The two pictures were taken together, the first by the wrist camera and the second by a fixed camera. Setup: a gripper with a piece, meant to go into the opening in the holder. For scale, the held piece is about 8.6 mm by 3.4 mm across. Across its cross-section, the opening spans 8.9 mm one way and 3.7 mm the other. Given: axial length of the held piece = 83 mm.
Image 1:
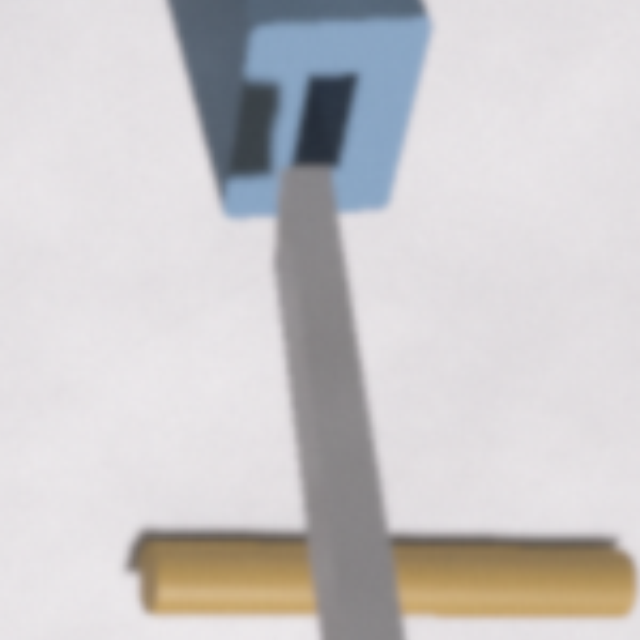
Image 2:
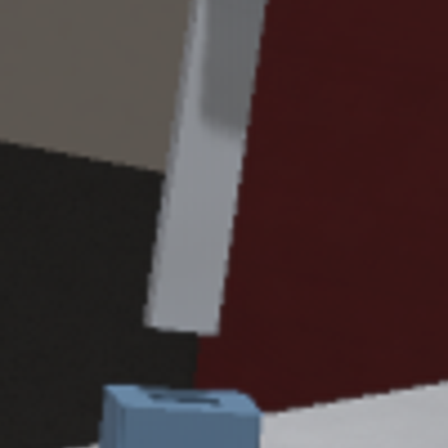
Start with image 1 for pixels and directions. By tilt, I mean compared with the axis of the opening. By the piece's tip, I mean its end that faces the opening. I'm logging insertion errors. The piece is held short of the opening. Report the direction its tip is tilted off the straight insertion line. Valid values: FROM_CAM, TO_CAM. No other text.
FROM_CAM

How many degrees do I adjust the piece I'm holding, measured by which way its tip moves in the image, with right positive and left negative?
-5°

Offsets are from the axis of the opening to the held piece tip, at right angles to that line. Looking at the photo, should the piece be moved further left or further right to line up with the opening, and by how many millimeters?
Further right, 3.4 mm

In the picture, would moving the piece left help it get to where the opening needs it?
No
